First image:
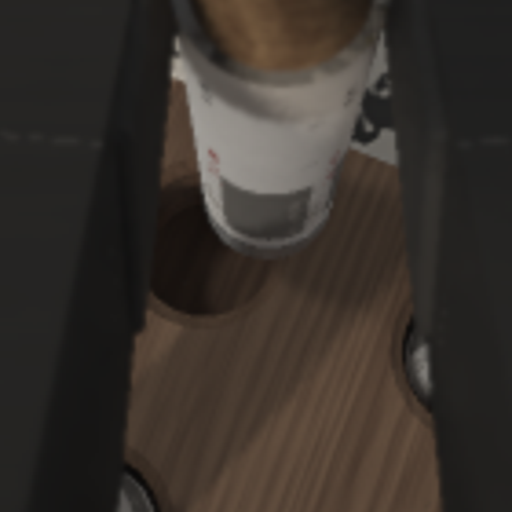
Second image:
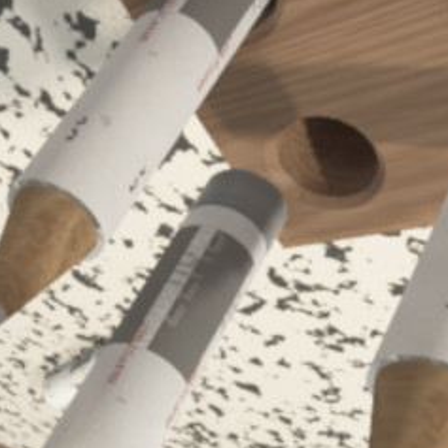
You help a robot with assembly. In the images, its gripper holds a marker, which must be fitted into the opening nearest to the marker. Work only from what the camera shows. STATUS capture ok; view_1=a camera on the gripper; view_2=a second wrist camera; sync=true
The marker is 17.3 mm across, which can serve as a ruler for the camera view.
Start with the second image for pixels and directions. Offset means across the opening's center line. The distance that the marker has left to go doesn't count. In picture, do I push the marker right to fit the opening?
Yes
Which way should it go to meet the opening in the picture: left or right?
Right
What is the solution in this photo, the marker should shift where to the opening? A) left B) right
B
